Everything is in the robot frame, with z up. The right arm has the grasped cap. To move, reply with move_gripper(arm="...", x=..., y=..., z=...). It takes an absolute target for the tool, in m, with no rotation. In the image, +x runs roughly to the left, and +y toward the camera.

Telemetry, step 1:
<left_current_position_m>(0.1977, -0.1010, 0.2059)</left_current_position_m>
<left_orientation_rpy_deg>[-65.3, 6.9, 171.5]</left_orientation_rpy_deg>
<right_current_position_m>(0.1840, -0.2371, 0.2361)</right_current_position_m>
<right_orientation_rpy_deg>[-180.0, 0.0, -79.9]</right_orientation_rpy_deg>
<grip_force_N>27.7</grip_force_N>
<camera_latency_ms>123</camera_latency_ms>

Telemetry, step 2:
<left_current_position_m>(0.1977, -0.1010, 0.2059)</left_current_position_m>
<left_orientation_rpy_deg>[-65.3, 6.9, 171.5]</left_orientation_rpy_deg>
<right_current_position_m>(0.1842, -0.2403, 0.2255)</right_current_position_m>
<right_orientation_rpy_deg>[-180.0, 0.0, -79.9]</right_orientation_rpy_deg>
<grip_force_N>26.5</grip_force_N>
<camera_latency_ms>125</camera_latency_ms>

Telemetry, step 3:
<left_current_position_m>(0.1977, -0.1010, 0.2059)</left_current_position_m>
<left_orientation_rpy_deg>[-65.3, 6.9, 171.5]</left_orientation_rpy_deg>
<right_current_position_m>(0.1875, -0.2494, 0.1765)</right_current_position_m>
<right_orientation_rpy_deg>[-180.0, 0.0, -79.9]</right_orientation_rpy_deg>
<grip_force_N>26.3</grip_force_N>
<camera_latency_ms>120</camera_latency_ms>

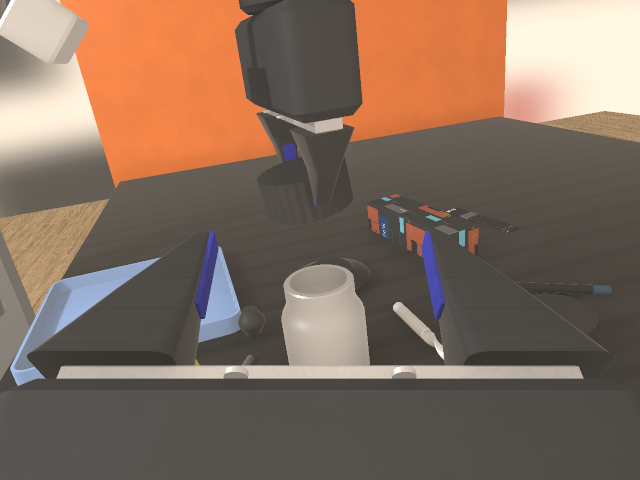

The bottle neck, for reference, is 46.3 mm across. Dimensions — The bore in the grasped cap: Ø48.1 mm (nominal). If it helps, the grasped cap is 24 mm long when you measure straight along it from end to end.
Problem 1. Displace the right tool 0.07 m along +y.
move_gripper(arm="right", x=0.1875, y=-0.1794, z=0.1765)
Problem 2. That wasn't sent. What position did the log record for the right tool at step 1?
(0.1840, -0.2371, 0.2361)
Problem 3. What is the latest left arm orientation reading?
[-65.3, 6.9, 171.5]
